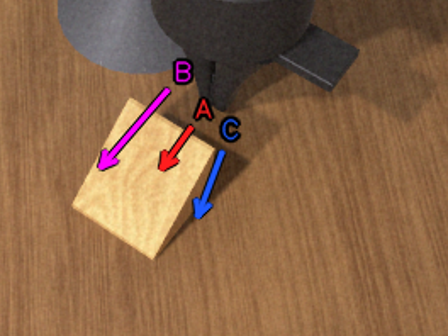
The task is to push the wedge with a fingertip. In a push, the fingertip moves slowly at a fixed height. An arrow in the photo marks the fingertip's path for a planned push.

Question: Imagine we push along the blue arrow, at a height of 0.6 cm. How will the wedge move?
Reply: It slides, and turns clockwise by about 45° (seen from above).
